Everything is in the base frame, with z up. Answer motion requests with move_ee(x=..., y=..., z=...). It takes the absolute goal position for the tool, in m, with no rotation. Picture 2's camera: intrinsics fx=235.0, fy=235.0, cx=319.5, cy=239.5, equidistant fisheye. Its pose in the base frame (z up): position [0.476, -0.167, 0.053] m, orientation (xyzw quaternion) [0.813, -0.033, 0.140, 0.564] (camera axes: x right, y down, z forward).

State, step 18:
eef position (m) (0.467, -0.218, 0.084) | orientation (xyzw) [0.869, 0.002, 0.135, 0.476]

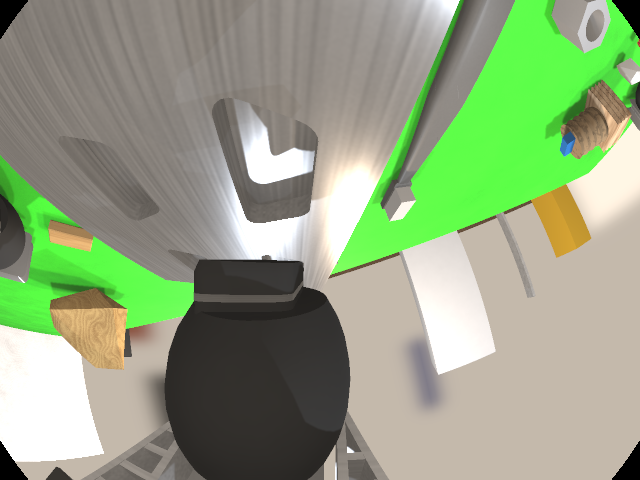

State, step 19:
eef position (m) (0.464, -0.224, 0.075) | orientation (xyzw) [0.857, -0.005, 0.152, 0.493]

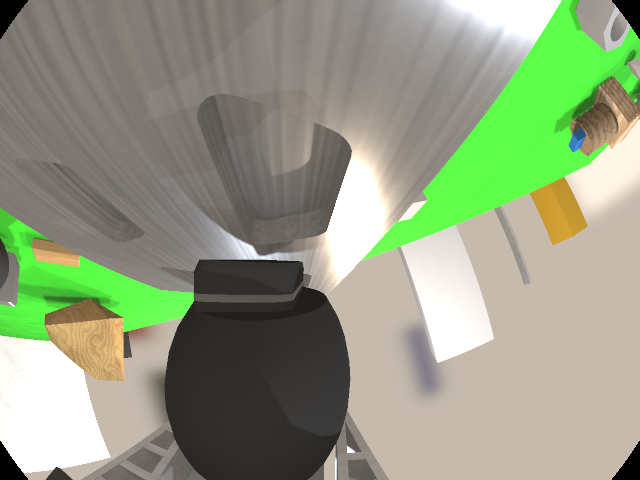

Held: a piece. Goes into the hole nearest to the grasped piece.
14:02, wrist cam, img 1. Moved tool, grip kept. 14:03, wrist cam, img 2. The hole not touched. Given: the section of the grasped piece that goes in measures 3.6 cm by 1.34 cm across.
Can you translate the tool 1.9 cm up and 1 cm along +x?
move_ee(x=0.474, y=-0.224, z=0.094)
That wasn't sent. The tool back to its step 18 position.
move_ee(x=0.467, y=-0.218, z=0.084)
